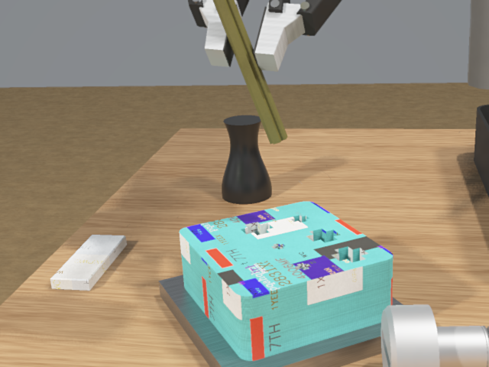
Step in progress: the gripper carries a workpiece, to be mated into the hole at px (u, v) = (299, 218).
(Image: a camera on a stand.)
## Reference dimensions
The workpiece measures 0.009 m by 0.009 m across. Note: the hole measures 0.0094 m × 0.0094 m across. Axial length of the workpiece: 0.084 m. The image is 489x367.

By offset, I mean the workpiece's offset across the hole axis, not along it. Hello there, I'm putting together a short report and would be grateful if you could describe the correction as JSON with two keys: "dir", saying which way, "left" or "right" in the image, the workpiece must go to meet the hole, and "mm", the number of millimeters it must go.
{"dir": "right", "mm": 10}
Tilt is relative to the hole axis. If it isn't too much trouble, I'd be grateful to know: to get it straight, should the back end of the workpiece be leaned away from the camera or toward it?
Toward
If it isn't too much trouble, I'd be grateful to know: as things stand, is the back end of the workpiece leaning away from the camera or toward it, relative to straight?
Away
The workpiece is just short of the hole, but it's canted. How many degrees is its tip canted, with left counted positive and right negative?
-19°
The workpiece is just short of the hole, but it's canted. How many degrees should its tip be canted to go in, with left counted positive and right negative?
+19°
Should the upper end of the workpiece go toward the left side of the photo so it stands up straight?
No
